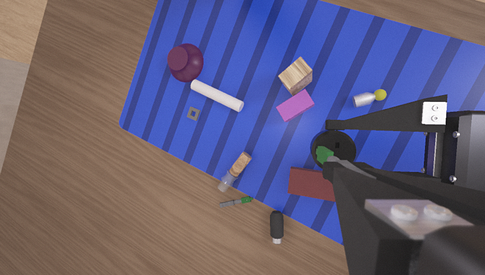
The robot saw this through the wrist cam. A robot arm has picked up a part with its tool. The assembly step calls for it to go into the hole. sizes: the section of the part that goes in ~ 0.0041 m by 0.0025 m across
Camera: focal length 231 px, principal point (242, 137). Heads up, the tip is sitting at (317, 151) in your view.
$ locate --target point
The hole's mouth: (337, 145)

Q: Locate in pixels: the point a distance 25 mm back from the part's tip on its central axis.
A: (330, 160)
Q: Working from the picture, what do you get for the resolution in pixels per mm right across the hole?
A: 1.3
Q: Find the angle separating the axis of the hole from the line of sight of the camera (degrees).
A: 9°
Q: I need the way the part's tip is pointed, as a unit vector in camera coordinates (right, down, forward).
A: [-0.03, -0.18, 0.98]
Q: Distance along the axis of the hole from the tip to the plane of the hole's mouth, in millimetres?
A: Unclear from nearly end-on: probably 2 to 23 mm. A look from the side would help.
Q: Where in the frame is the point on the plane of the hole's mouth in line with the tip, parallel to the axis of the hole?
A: (316, 149)
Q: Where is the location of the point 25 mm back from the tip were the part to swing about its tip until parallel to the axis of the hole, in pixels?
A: (320, 155)
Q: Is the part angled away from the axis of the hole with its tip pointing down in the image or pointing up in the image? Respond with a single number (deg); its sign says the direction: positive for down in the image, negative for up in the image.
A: -8
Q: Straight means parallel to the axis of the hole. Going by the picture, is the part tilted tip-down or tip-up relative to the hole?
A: tip-up
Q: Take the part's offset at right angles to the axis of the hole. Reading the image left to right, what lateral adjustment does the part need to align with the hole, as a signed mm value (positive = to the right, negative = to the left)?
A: +16.2 mm
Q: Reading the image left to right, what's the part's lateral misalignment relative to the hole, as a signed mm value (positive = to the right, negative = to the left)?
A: -16.2 mm
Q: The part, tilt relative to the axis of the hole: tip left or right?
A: left
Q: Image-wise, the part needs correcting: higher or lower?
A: Higher
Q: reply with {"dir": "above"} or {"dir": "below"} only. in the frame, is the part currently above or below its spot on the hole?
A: {"dir": "below"}
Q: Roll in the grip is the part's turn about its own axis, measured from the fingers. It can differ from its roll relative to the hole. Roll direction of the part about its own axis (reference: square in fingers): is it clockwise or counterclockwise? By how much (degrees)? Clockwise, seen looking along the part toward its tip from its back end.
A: Unclear from this view: probably between 26° clockwise and 21° counterclockwise. I'd look again from closer, or from another side.
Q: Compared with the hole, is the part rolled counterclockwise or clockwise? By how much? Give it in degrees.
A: Hard to tell from this view: probably between 33° clockwise and 14° counterclockwise. I'd look again from closer, or from another side.
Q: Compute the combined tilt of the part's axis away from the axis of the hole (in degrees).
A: 18°
